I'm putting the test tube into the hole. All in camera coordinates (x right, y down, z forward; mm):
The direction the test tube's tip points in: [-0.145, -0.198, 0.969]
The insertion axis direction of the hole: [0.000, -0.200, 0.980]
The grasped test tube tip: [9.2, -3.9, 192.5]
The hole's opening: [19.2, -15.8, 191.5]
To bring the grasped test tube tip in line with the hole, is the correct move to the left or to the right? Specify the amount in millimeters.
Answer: right, 9.9 mm
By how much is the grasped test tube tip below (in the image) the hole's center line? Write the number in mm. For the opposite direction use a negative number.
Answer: 11.9
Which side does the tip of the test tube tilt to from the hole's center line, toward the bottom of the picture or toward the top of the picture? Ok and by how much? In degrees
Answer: 0°
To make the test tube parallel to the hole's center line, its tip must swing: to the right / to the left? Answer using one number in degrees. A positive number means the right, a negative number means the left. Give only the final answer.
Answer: 8
